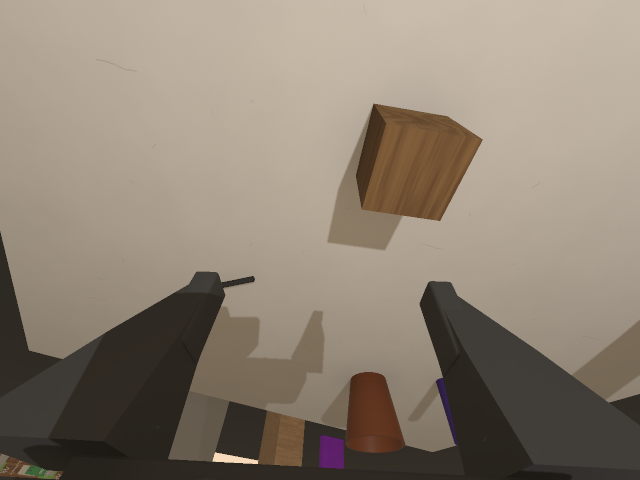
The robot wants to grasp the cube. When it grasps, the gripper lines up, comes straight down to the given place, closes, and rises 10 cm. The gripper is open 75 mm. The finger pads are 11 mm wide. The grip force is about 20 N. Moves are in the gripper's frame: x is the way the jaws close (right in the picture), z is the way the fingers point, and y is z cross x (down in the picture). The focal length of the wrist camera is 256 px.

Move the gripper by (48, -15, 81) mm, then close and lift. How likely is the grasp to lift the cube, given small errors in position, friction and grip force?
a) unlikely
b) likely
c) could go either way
b

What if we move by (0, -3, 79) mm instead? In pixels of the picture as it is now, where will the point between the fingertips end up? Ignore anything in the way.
(326, 186)

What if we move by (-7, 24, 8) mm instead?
(306, 308)

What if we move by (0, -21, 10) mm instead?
(324, 227)

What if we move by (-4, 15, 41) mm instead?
(316, 248)
